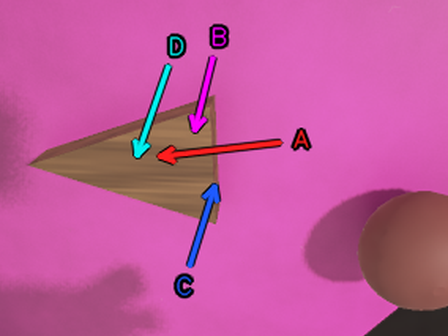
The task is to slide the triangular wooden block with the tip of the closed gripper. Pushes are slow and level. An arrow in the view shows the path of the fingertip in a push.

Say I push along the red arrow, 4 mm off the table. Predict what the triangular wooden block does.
It slides along with almost no turn.
